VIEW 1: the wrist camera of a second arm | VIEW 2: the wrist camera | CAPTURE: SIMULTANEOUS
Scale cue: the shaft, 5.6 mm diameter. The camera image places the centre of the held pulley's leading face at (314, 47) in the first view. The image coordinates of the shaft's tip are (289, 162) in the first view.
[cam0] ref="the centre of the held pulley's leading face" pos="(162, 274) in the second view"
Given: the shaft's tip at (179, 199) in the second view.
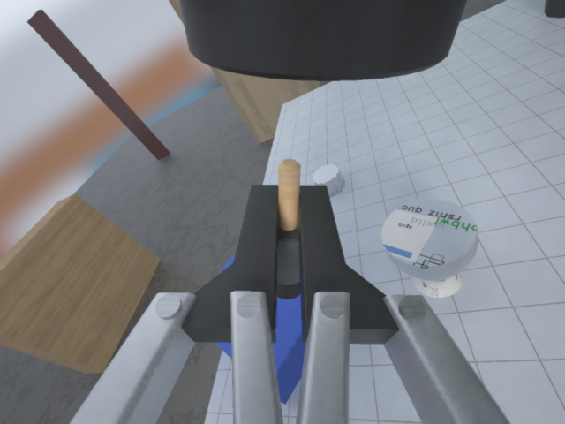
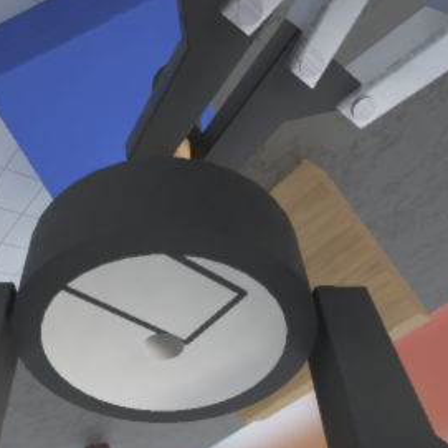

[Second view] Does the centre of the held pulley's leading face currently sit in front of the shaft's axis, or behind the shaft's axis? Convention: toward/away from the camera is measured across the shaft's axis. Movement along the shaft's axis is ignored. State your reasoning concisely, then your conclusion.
The second view: leading end at (162, 274), shaft at (179, 199)
The first view: leading end at (314, 47), shaft at (289, 162)
Let g be the gap along the axis, d the offset away from the second view's camera, and s the offset to the right in the second view
s ≈ -3.3 mm
In the second view it looks 12.0 mm out along the axis: 0.58 g + 0.81 d + 0.02 s = 12.0
In the first view it looks 21.0 mm out along the axis: 0.86 g + 0.4 d - 0.31 s = 21.0
Solving: g = 24.4 mm, d = -2.6 mm
Answer: in front
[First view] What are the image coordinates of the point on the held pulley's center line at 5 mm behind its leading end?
(316, 14)
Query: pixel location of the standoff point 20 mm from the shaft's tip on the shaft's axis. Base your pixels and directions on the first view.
(291, 72)
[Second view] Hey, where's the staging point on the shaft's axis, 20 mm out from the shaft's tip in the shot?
(181, 267)
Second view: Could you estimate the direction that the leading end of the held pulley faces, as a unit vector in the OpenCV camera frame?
[0.01, -0.76, 0.65]
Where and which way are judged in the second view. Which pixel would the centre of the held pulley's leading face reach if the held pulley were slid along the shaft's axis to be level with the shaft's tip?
(162, 189)
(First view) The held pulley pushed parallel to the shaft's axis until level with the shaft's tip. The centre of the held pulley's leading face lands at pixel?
(306, 162)
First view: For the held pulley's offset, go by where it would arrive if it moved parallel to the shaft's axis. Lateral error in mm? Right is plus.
4.1 mm
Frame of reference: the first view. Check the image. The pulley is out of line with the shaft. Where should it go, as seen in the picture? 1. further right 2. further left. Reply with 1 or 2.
2
